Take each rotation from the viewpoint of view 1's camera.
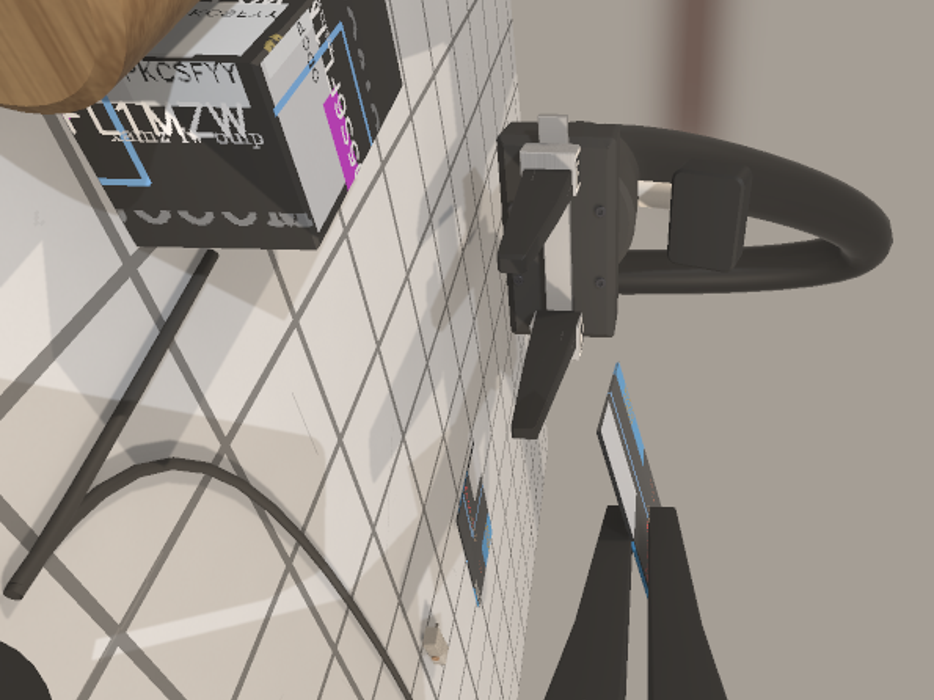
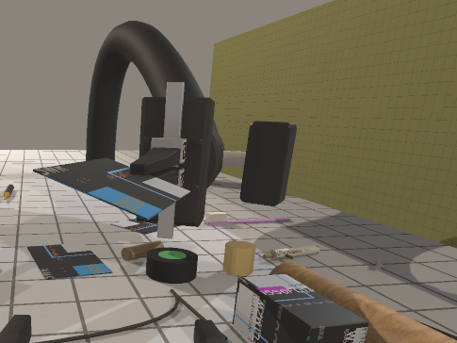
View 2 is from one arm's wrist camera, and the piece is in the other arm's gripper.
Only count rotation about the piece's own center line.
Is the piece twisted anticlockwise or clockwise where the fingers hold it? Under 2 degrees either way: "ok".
anticlockwise
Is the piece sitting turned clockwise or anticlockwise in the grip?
anticlockwise
